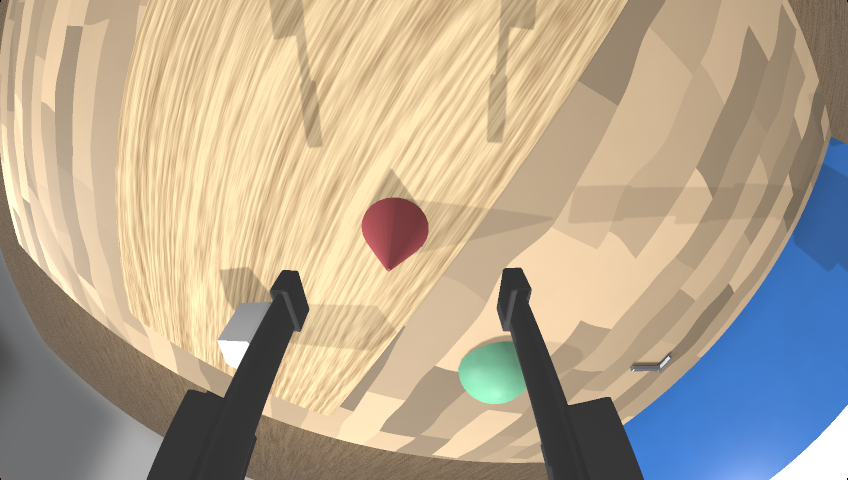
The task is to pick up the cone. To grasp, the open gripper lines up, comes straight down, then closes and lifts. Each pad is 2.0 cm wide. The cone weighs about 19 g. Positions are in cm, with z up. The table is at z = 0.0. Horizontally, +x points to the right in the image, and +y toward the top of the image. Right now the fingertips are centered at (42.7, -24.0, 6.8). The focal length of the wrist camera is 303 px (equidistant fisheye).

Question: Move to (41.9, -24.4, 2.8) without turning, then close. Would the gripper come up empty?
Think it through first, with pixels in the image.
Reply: Open fingertips: (315, 251) and (468, 249)
Their height above the table: 2.8 cm
Way in: clear.
The fingers overlap it by 1.6 cm from their tips.
Width at the pads: 1.5 cm
Once gripped, the pads press on it about 25° from head-on.
Weight: about 19 g
Center of mass: (393, 238), 0.0 cm horizontally from the middle of where it's gripped
The pads can hold that.
Answer: No

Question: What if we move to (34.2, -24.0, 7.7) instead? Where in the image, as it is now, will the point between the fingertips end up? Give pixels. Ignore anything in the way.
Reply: (217, 297)

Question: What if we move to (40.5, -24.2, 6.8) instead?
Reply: (348, 295)
